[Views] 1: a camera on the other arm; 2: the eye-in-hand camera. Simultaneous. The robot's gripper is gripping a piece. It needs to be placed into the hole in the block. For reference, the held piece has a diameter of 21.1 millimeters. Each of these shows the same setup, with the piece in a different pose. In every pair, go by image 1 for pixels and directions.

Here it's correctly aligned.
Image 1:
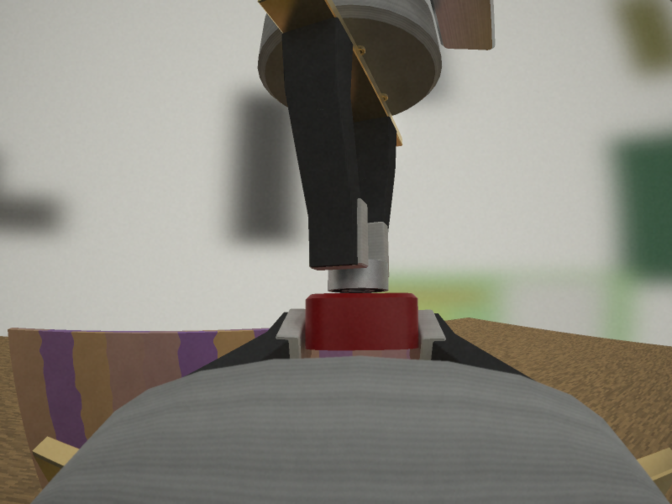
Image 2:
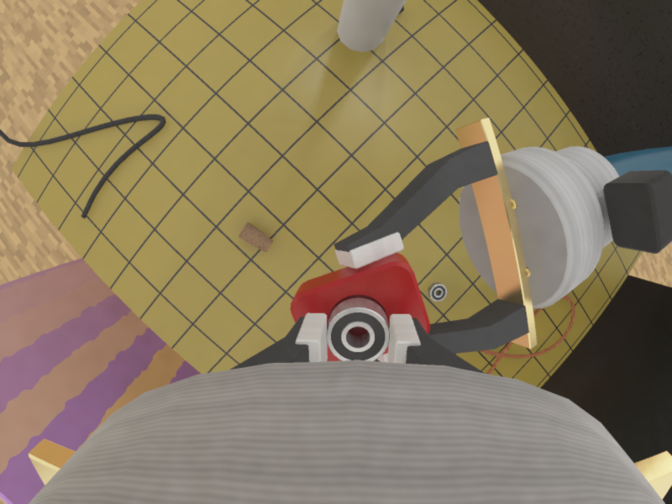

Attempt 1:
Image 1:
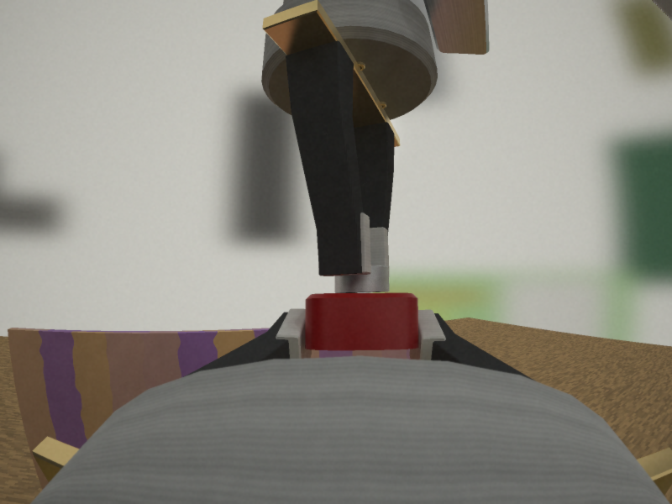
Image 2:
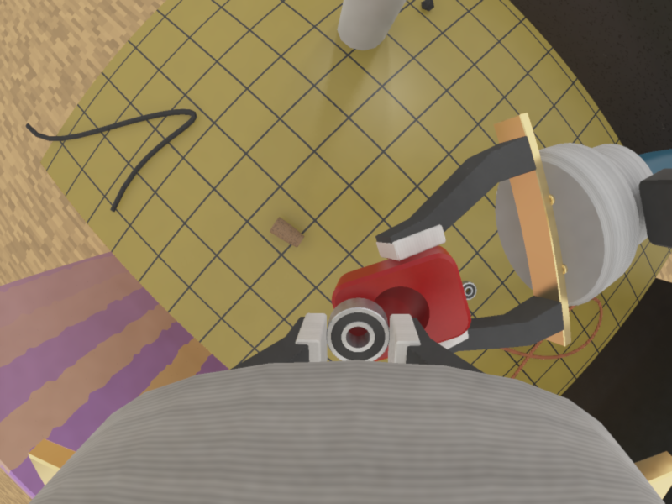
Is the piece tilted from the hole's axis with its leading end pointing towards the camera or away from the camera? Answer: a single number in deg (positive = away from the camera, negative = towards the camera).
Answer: +4

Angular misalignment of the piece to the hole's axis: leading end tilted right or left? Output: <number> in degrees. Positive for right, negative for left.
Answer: +1

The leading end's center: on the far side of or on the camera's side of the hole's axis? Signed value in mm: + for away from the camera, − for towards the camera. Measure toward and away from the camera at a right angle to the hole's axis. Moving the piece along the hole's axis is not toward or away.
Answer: +15.0

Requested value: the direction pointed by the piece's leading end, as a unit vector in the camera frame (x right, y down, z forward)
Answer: [0.02, 0.99, -0.13]
